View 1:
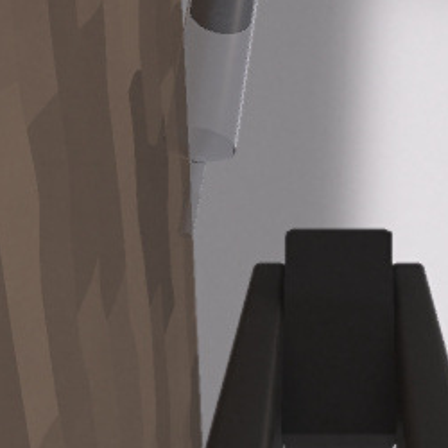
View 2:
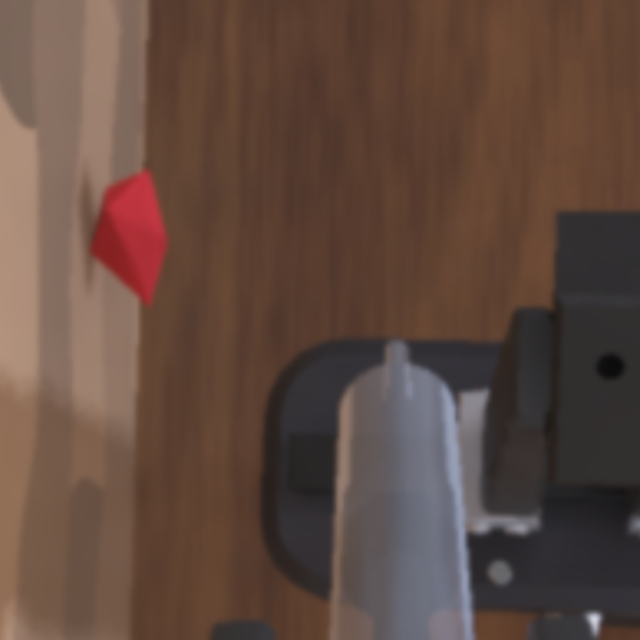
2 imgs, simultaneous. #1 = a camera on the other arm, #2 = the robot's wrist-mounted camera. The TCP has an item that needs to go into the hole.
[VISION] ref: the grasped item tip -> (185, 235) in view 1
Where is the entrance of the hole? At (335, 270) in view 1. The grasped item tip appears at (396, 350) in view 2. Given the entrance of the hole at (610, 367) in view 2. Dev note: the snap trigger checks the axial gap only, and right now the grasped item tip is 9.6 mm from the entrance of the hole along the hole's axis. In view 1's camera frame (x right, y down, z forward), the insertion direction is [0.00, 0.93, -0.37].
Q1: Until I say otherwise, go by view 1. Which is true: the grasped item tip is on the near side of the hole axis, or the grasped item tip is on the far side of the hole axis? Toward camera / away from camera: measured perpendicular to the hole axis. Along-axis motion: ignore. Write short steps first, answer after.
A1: View 1: tip at (185, 235), hole at (335, 270)
View 2: tip at (396, 350), hole at (610, 367)
Let g be the gap along the axis, d the offset away from view 1's camera, and s the offset to the right in view 1
s ≈ -27.9 mm
In view 1 it looks 6.6 mm out along the axis: 0.92 g - 0.38 d - 0.03 s = 6.6
In view 2 it looks -3.9 mm out along the axis: 0.41 g - 0.91 d = -3.9
Solving: g = 9.9 mm, d = 8.7 mm
=> far side

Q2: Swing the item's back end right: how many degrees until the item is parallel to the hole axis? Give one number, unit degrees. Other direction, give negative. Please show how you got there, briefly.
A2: Tip at (185, 235)
50 mm back along its center line: (220, 16)
If it were straight, that would be at (199, 17)
The difference has a component of 21.5 px right
At about 4.83 px/mm, that's 21.5 / 4.83 = 4.5 mm
Its back end leans asin(4.5 / 50) = 5° that way, so its tip points left
=> -5

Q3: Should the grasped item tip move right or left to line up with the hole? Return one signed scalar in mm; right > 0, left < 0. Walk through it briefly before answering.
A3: Tip at (185, 235), hole at (335, 270)
Gap along the axis ≈ 9.6 mm
Pushed straight in, it lands at (182, 282)
Its miss has a component of 152.4 px left
Scale that way ≈ 5.46 px/mm
Offset = 152.4 / 5.46 = 27.9 mm
=> 27.9

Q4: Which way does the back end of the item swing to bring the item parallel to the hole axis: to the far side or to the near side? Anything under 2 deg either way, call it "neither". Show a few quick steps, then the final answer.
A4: Tip at (185, 235)
50 mm back along its center line: (220, 16)
If it were straight, that would be at (199, 17)
The difference has a component of 3.4 px to the near side
At about 3.0 px/mm, that's 3.4 / 3.0 = 1.1 mm
Its back end leans asin(1.1 / 50) = 1° that way, so its tip points to the far side
=> neither

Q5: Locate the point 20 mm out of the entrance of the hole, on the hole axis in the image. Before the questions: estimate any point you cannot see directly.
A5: (335, 172)

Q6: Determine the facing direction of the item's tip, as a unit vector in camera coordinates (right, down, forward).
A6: [-0.09, 0.93, -0.35]

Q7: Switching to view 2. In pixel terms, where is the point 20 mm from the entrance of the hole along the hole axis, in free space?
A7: (613, 431)

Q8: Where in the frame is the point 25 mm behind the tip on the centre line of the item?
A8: (398, 437)

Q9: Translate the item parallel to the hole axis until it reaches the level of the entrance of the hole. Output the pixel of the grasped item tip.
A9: (402, 322)
